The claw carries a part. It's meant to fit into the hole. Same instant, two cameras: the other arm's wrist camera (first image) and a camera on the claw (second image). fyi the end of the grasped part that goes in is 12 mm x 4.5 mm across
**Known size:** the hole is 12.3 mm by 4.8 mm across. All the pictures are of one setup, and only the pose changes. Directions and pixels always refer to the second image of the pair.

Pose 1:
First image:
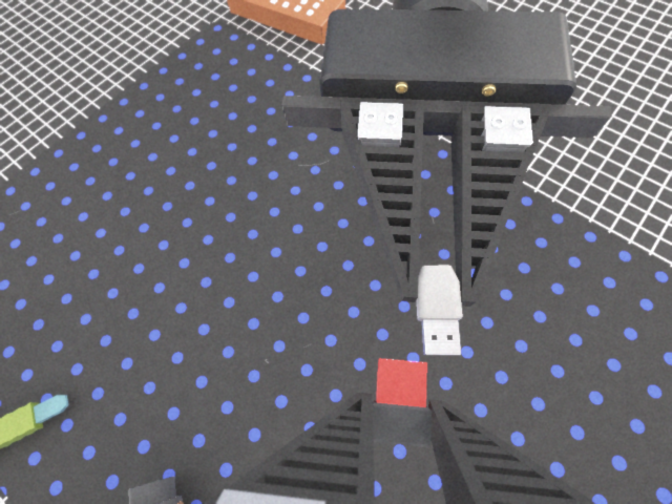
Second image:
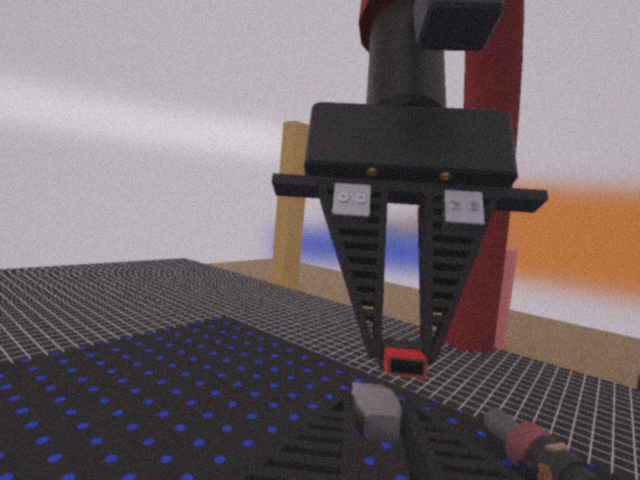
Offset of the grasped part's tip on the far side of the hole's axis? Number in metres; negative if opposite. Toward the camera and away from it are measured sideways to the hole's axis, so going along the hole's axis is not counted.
0.0026

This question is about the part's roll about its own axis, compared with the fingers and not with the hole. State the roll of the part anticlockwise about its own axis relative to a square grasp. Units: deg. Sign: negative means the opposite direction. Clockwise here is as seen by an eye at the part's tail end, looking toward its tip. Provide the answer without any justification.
0

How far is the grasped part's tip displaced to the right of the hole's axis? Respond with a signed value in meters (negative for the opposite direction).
-0.0166

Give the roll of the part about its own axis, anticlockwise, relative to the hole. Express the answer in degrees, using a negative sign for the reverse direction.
0

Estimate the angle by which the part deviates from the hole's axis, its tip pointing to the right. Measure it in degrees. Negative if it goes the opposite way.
-4
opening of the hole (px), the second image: (406, 367)
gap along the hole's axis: 0.0034 m

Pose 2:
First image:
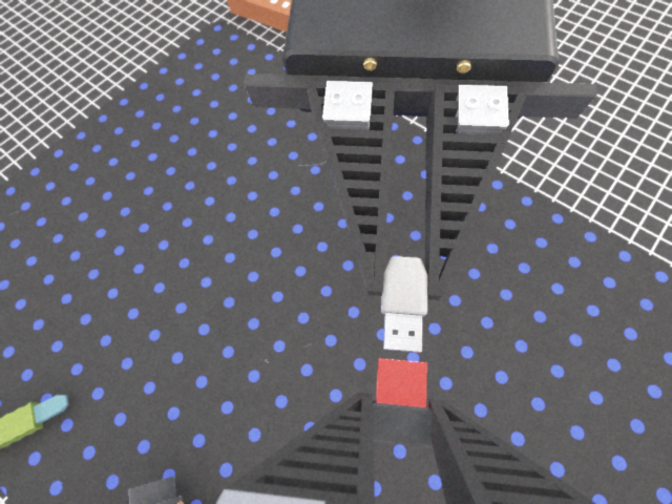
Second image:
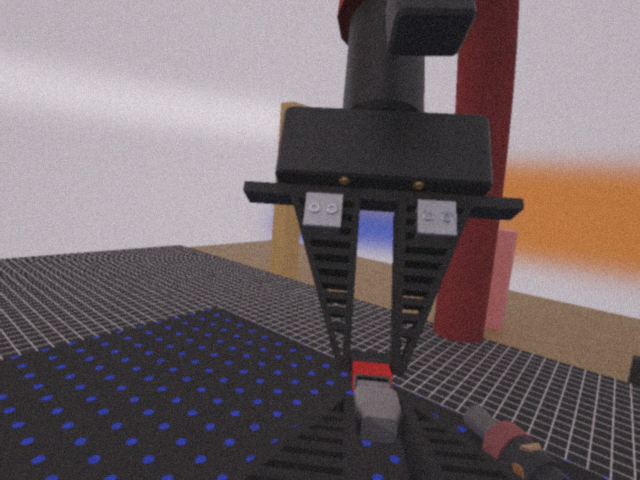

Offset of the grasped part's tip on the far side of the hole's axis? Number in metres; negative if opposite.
0.0000

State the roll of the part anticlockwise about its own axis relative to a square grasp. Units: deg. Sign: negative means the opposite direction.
0

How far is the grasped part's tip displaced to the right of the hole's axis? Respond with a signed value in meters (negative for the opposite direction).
0.0000

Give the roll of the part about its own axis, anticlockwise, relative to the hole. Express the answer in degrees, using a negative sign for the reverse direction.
0

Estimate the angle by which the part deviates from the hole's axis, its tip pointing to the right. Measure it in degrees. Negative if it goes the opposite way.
0
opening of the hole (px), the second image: (372, 383)
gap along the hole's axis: 0.0031 m

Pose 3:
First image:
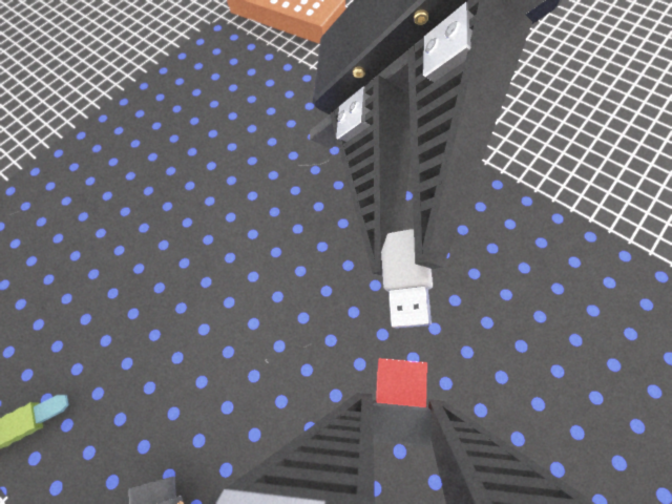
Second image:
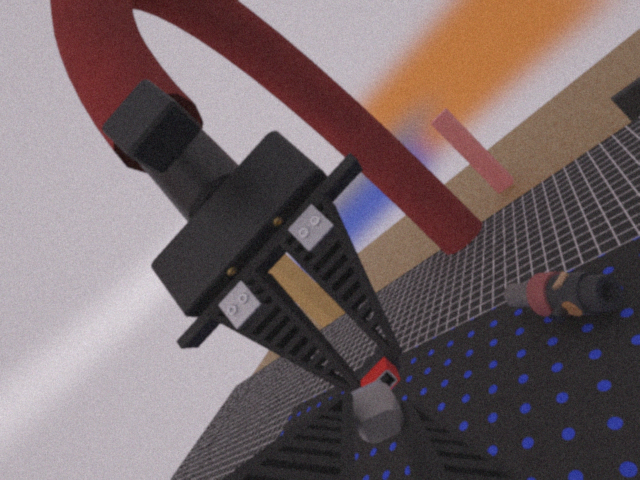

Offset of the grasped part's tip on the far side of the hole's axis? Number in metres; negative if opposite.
-0.0034

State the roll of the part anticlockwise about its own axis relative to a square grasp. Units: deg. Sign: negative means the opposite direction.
29

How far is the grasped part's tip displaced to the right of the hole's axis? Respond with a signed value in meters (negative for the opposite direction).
-0.0053

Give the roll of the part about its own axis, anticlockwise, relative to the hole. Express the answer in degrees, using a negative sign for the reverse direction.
-23

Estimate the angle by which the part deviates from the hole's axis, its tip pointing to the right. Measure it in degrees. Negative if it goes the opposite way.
-5
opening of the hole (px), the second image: (381, 386)
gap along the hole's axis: 0.0107 m

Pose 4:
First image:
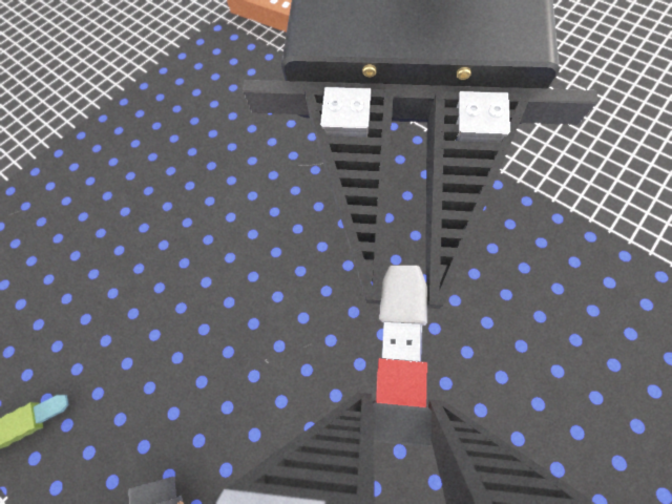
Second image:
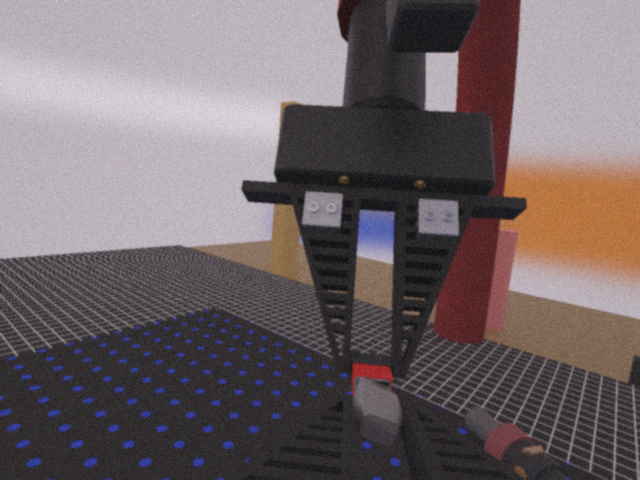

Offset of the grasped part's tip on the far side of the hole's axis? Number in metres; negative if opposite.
0.0000

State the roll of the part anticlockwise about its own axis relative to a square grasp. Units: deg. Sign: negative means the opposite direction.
-15

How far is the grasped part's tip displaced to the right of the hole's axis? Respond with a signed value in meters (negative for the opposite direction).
0.0001

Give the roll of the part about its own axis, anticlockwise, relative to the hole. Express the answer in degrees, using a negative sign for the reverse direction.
-15

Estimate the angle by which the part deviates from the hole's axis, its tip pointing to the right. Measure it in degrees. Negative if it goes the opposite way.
0
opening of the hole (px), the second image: (372, 386)
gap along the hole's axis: 0.0001 m

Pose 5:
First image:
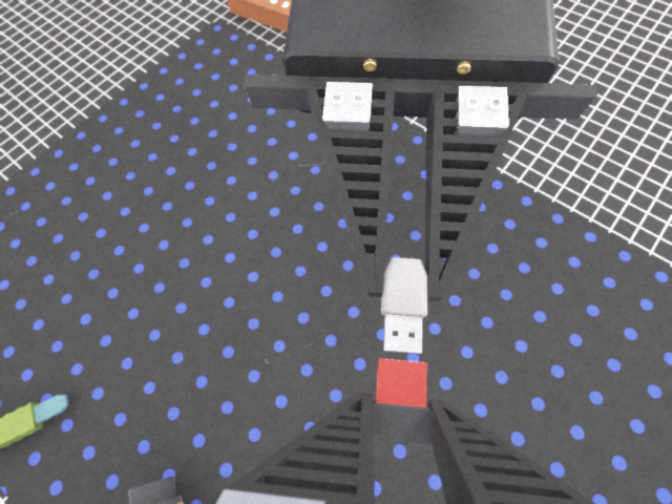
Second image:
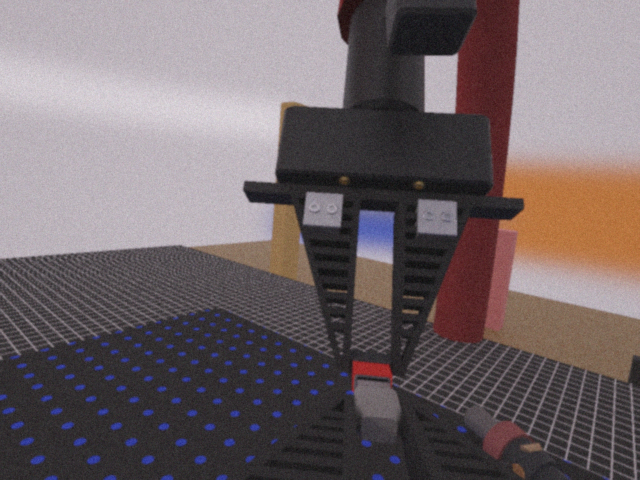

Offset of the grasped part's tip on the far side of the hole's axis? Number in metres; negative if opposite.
0.0000

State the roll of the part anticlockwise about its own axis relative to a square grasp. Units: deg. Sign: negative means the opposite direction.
0

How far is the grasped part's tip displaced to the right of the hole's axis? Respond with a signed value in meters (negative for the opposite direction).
0.0000

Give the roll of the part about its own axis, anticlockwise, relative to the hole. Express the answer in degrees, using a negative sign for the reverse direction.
0

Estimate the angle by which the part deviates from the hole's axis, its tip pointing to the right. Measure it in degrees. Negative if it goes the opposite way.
0
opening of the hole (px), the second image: (372, 384)
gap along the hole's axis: 0.0027 m
